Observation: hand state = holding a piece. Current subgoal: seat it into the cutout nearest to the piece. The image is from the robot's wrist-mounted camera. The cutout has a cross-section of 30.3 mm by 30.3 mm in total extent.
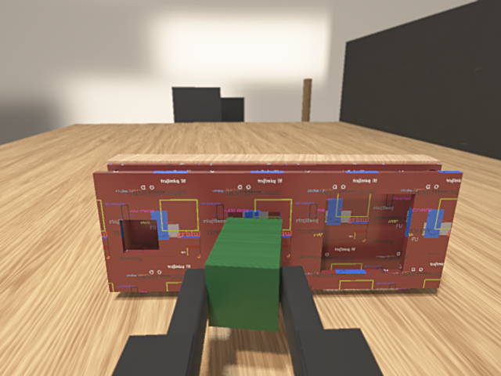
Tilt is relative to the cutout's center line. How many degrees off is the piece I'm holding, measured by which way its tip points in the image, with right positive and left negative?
8.5°
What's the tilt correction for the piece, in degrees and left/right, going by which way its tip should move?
8.5° left
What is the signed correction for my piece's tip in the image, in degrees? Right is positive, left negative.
-8.5°
